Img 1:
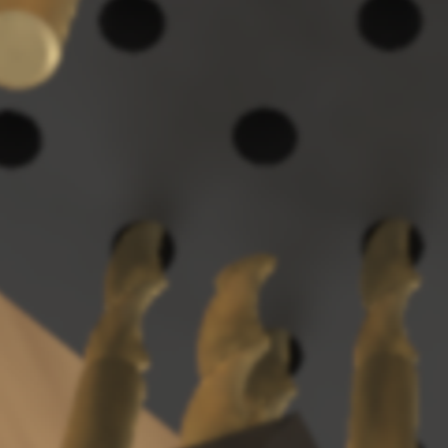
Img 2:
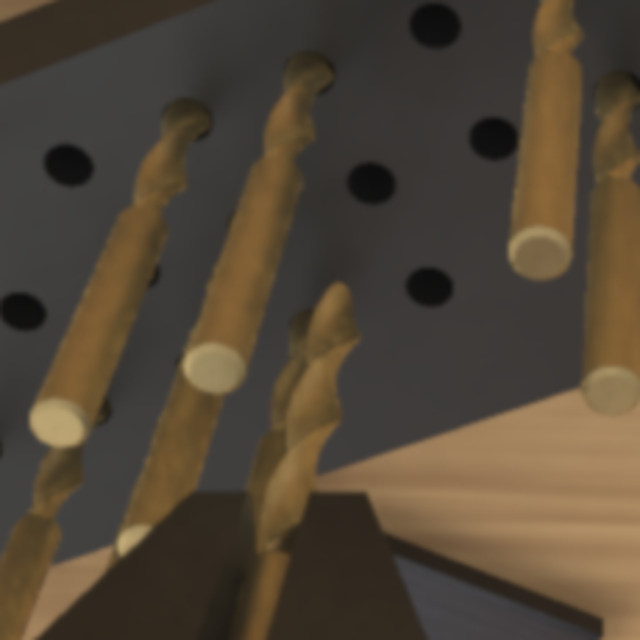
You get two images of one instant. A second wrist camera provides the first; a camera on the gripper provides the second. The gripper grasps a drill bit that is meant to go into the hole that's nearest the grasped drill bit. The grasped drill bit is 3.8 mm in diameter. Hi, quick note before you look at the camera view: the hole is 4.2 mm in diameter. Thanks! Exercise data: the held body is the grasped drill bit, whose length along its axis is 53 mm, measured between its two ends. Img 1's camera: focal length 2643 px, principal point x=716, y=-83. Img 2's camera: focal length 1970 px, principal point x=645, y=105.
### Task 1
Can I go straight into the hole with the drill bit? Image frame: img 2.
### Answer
Yes. It's lined up and straight, so push it straight in.
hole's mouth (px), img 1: x=264, y=136
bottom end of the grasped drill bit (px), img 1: x=245, y=272
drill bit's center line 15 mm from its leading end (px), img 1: x=222, y=414
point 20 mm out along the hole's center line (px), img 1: x=240, y=294
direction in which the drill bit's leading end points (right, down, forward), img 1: [-0.09, -0.36, 0.93]
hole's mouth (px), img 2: x=371, y=183
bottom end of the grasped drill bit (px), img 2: x=341, y=303
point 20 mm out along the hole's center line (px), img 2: x=338, y=323
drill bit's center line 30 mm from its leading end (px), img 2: x=275, y=580
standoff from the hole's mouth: 17 mm
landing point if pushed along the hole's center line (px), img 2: x=370, y=184
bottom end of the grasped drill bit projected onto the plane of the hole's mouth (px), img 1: x=266, y=138
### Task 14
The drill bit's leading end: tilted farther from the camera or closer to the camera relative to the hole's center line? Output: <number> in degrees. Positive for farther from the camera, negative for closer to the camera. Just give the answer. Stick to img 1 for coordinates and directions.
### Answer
0
